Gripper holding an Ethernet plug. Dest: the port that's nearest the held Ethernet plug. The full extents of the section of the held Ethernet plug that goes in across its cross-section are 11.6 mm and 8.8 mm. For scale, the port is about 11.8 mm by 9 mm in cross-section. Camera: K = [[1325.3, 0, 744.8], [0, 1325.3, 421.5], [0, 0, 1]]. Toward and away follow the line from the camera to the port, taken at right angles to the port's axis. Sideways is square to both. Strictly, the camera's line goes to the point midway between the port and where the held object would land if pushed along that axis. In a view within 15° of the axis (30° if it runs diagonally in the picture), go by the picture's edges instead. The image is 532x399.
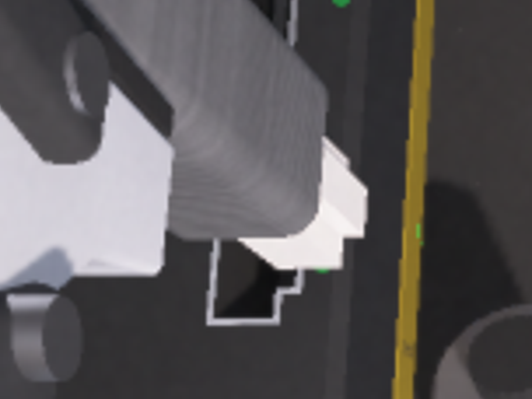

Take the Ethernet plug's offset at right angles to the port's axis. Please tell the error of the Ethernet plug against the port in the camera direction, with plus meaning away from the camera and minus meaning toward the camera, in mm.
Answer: -5.9 mm
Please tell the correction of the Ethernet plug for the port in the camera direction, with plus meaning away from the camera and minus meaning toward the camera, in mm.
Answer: +5.9 mm
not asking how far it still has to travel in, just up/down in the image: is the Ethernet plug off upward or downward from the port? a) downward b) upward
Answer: b
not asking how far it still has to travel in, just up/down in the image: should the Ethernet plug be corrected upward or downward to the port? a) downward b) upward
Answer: a
